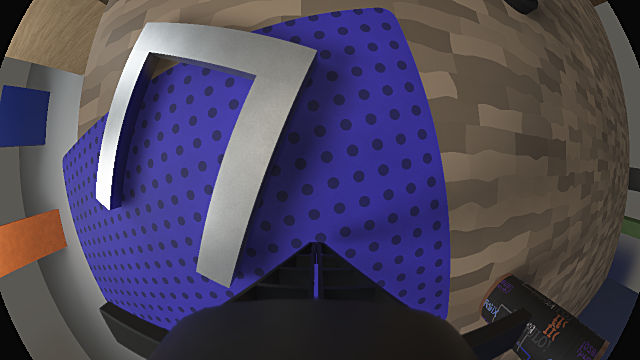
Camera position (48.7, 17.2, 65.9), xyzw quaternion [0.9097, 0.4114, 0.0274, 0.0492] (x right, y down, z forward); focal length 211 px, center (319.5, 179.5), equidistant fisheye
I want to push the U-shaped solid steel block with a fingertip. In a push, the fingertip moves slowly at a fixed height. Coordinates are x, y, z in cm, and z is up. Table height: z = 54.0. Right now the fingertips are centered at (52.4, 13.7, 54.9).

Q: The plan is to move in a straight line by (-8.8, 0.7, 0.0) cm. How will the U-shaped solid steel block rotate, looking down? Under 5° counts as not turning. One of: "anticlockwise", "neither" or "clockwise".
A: anticlockwise

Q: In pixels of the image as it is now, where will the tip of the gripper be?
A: (222, 122)

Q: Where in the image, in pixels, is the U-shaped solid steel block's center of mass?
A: (176, 114)

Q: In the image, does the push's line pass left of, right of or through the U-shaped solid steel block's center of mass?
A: Right of it

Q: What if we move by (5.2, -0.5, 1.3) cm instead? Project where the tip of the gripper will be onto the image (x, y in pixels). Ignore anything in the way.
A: (367, 315)
